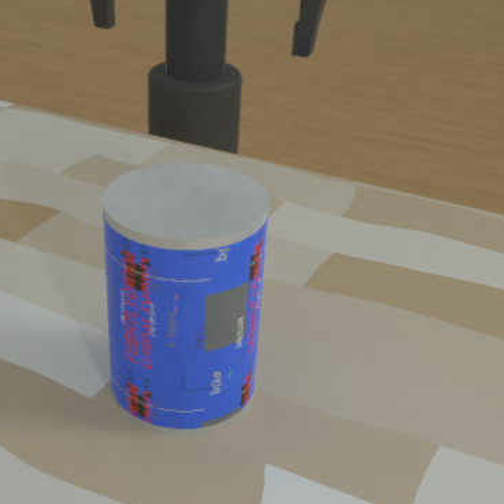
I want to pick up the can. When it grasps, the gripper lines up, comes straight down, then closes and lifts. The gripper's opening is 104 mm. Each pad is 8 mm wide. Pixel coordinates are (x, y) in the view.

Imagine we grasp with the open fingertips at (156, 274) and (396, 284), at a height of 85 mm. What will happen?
A finger hits the can on the way in.
